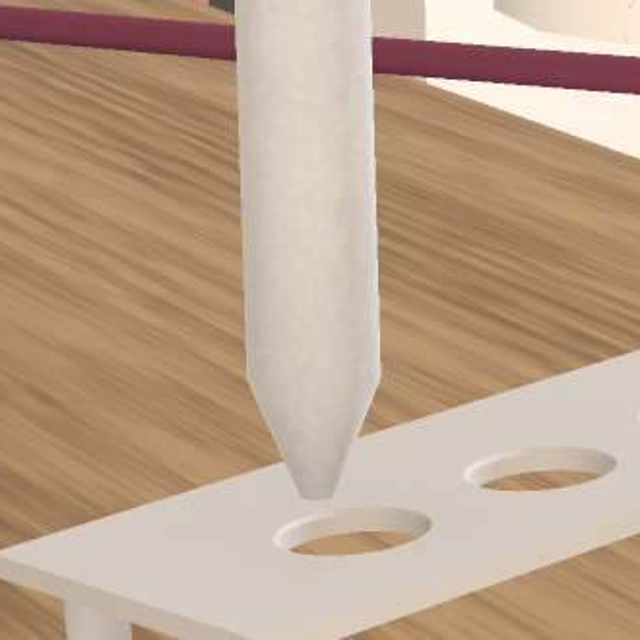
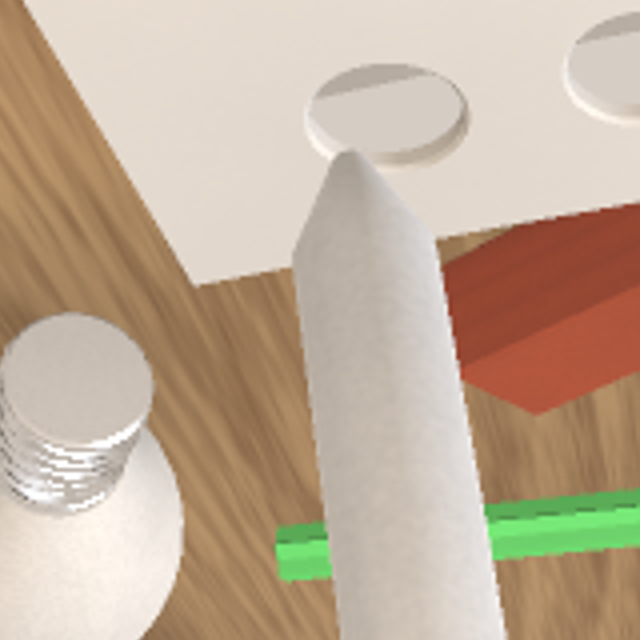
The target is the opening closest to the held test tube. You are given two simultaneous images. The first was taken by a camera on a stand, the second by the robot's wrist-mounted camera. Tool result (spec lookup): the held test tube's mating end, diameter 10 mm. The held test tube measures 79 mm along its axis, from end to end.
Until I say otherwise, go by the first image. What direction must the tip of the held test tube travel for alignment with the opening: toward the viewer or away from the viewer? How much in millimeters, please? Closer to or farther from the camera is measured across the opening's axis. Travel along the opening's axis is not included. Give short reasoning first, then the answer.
The first image: tip at (317, 496), opening at (352, 530)
The second image: tip at (349, 162), opening at (386, 120)
Let g be the gap along the axis, d the offset away from the first image's camera, and s the offset to the right in the first image
s ≈ -2.3 mm
In the first image it looks 2.8 mm out along the axis: 0.96 g + 0.29 d = 2.8
In the second image it looks 3.0 mm out along the axis: 0.74 g - 0.62 d + 0.25 s = 3.0
Solving: g = 3.4 mm, d = -1.7 mm
So: 1.7 mm away
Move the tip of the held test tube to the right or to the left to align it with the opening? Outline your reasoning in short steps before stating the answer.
Tip at (317, 496), opening at (352, 530)
Gap along the axis ≈ 3.4 mm
Pushed straight in, it lands at (322, 540)
Its miss has a component of 30.8 px to the left
Scale that way ≈ 13.29 px/mm
Offset = 30.8 / 13.29 = 2.3 mm
So: Right
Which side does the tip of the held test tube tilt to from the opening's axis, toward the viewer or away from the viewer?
Toward
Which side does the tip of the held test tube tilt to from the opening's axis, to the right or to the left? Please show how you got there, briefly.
Tip at (317, 496)
30 mm back along its center line: (305, 98)
If it were straight, that would be at (272, 105)
The difference has a component of 32.9 px to the right
At about 13.57 px/mm, that's 32.9 / 13.57 = 2.4 mm
Its tail end leans asin(2.4 / 30) = 5° that way, so its tip points to the left
So: Left
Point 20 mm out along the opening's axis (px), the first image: (323, 273)
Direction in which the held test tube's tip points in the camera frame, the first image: [0.04, 1.00, 0.09]
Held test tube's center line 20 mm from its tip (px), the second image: (383, 380)
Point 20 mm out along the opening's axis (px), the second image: (393, 341)
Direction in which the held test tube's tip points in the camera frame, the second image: [-0.10, -0.86, 0.49]
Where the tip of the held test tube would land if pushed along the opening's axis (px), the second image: (348, 127)
